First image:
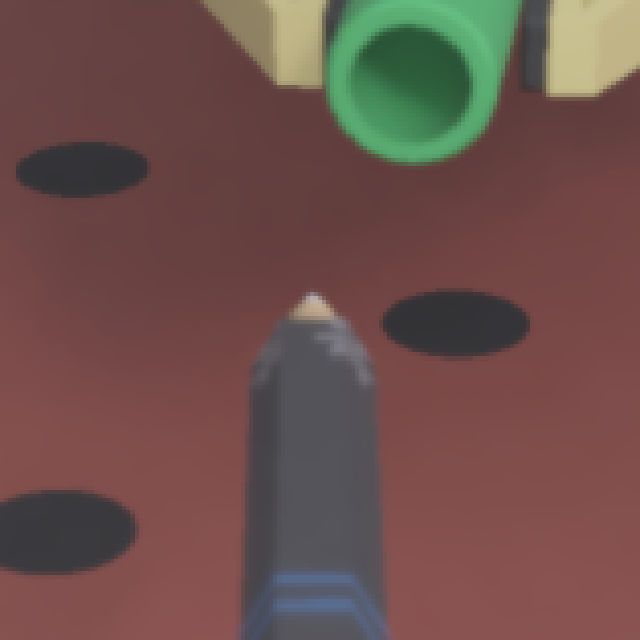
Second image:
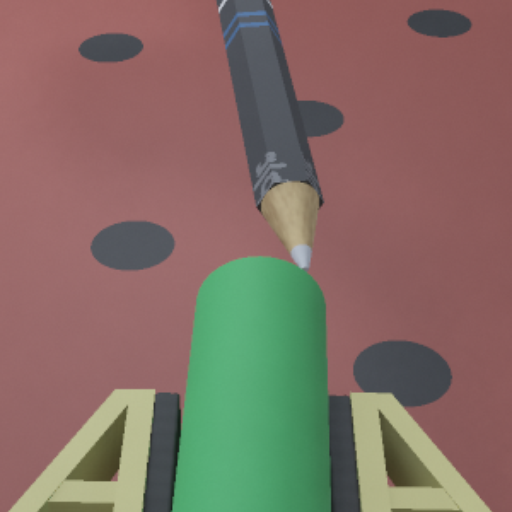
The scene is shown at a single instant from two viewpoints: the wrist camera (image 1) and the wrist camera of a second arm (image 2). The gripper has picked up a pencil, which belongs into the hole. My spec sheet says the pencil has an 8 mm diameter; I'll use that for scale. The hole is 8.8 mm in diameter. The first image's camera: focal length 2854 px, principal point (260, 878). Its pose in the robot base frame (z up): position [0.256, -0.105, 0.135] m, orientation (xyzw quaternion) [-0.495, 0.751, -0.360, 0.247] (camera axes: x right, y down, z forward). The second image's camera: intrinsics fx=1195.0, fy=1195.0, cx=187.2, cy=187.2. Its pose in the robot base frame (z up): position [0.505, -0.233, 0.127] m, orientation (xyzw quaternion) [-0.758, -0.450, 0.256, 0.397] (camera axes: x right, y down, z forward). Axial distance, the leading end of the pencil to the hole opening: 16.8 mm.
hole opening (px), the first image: (410, 85)
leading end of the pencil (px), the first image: (312, 300)
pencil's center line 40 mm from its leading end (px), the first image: (313, 574)
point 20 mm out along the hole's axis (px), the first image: (371, 207)
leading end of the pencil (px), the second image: (305, 269)
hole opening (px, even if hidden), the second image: (260, 305)
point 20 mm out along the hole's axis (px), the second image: (266, 188)
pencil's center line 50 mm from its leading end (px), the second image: (251, 35)
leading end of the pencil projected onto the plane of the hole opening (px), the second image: (305, 374)
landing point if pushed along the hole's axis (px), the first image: (347, 194)
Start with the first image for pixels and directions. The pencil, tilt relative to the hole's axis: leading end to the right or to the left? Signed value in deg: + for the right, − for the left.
-7
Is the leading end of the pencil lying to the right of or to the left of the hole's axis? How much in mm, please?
left, 1.8 mm
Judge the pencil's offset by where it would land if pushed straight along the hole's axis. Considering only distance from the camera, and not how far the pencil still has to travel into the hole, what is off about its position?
It is too far from the camera
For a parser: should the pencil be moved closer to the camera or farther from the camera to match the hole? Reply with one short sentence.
It should be moved closer to the camera.
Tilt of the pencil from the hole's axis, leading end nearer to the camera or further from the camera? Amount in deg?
further, 7°
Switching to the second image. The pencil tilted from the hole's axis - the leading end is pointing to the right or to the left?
right
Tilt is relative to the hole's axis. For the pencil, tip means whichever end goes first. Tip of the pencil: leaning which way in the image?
Right
